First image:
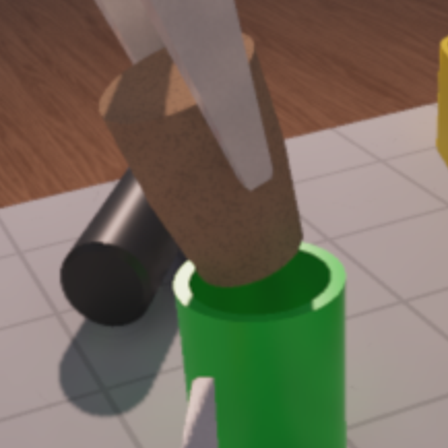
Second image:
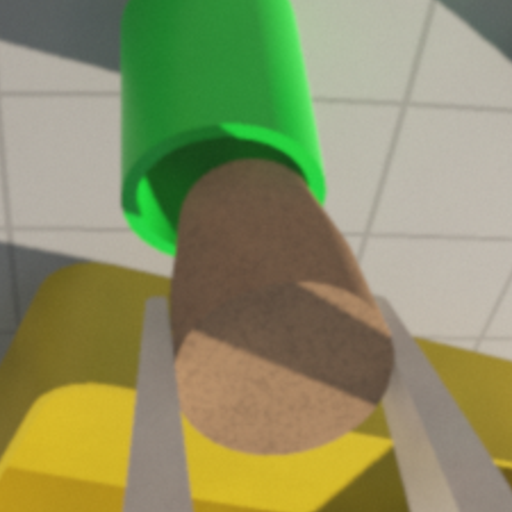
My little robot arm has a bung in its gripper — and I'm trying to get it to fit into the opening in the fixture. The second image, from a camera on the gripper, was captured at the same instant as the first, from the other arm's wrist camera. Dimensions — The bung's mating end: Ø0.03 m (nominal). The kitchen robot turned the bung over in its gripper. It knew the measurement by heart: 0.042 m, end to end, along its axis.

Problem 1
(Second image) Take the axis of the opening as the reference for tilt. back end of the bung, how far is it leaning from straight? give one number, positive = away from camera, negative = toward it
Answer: -17°

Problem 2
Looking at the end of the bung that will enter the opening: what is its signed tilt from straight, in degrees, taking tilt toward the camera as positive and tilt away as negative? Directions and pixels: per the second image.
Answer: -17°

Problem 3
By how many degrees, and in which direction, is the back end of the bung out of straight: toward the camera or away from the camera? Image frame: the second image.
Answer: 17°, toward the camera

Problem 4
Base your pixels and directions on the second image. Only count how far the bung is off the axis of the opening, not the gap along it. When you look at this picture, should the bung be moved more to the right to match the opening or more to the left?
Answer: left

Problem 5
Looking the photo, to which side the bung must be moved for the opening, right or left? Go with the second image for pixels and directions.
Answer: Left

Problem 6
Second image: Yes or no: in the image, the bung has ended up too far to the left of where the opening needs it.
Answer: No

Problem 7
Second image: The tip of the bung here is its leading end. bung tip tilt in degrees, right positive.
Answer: -4

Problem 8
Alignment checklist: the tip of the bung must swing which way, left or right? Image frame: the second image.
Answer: right

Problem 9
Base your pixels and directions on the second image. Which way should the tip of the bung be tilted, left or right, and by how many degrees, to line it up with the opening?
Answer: Right, 4 degrees
